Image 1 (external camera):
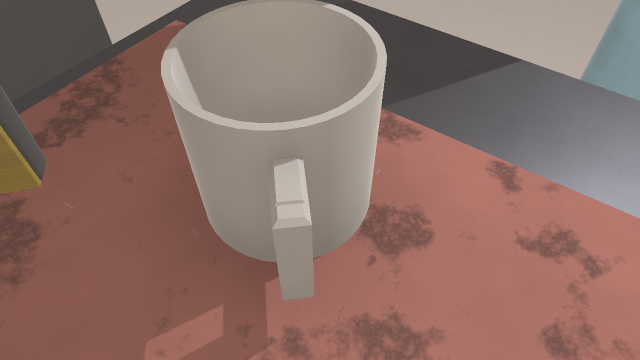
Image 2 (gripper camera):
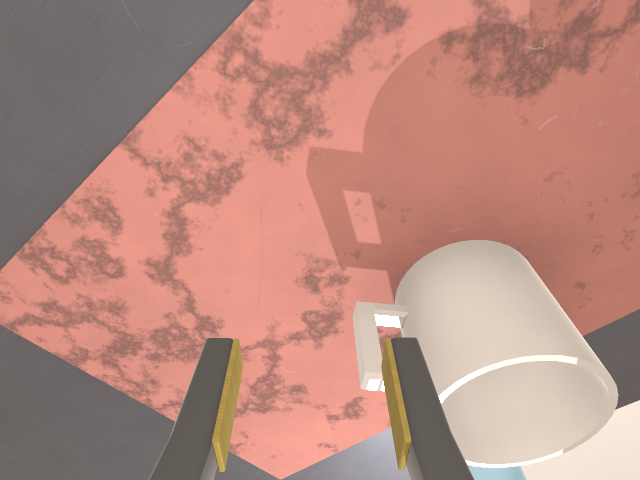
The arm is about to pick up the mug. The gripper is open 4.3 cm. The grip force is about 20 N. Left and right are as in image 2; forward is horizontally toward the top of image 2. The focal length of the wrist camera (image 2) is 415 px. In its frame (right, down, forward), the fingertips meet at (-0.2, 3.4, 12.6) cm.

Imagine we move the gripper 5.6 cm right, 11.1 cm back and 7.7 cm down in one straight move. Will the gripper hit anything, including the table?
Yes.

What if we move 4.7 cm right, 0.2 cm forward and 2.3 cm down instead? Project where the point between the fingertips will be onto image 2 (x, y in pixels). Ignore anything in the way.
(446, 295)

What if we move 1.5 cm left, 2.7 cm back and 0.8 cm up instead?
(266, 428)

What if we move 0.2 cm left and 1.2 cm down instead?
(306, 324)

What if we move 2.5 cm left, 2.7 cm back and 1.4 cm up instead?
(233, 448)

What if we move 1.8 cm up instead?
(313, 405)

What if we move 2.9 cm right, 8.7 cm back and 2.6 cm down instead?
(376, 435)

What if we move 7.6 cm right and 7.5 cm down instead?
(478, 222)

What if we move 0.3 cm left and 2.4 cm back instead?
(303, 400)
